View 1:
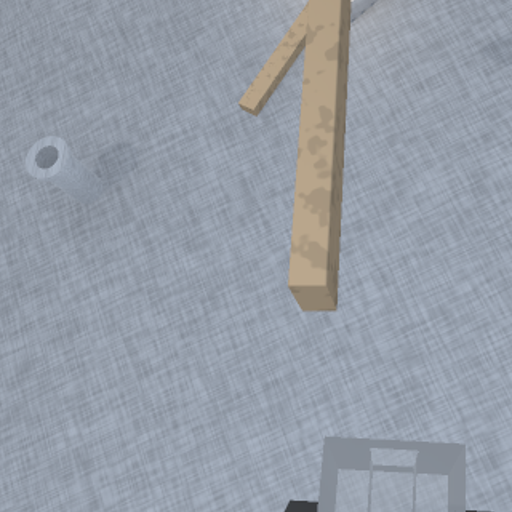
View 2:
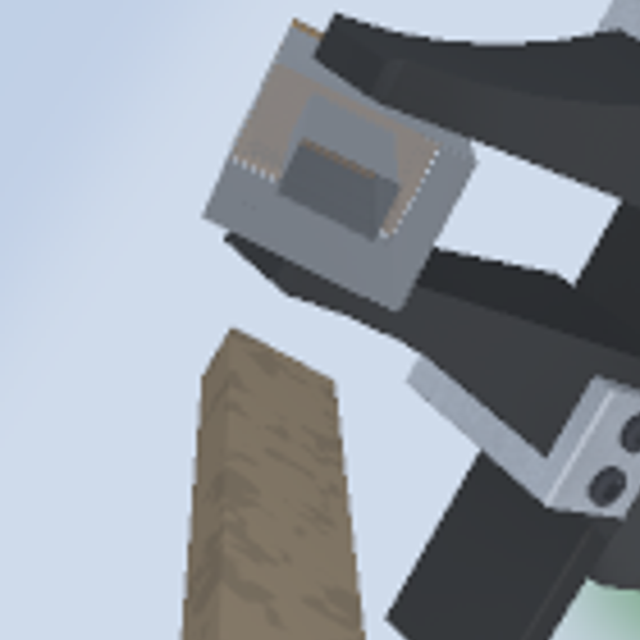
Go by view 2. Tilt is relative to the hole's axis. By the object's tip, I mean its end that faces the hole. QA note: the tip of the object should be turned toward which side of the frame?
Right
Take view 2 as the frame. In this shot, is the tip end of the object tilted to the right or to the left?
It's tilted to the left.
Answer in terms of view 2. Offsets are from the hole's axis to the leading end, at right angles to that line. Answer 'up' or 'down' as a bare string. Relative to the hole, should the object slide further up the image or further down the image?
up
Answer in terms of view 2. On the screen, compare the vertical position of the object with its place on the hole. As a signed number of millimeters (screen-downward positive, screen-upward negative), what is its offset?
+12.1 mm
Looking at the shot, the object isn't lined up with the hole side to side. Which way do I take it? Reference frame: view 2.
Right
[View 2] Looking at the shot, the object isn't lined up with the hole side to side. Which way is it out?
Left
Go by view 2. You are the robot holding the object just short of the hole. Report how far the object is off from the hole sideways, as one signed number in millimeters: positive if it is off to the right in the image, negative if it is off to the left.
-5.8 mm
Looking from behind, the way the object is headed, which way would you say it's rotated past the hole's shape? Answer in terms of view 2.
Clockwise.
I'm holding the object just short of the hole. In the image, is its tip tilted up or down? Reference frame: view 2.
Up
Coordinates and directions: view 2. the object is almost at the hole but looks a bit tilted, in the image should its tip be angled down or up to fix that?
its tip should be angled down.
